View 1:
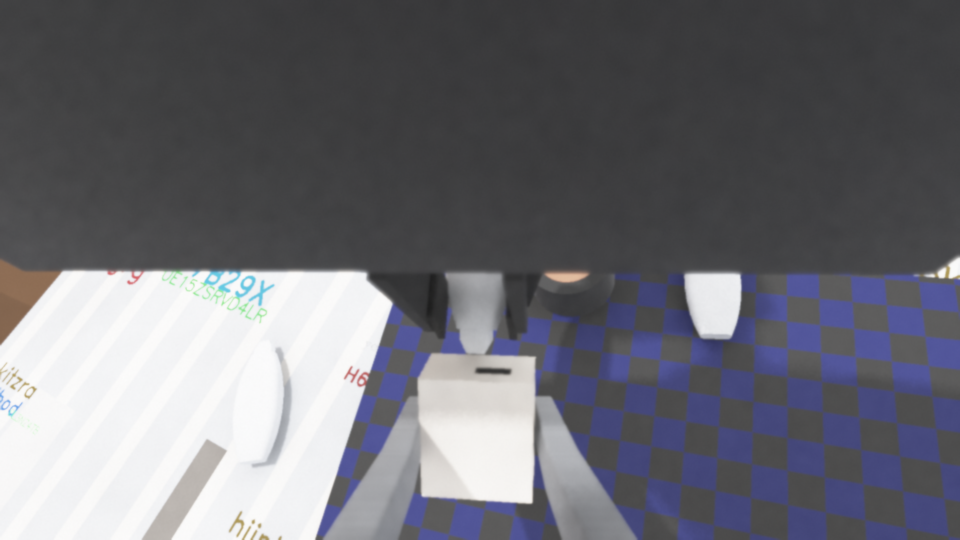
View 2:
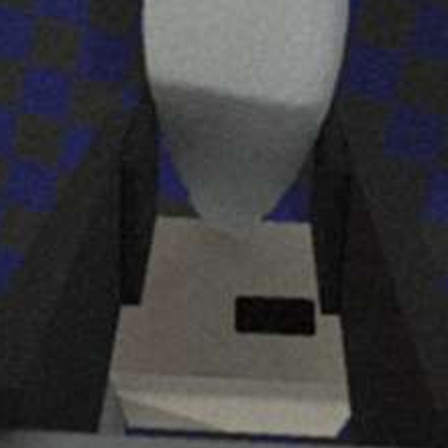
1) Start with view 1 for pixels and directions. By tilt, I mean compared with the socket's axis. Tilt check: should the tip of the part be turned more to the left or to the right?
right

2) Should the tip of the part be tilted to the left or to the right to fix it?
The tip should be tilted to the right.

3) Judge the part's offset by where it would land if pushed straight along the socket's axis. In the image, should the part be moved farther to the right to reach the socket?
Yes

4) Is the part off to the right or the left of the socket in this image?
The left

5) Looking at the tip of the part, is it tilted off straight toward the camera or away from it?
Toward

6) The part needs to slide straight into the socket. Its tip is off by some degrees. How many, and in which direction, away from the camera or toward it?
21 degrees, toward the camera.

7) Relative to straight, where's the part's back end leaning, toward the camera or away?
It's leaning away from the camera.

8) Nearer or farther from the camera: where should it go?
nearer
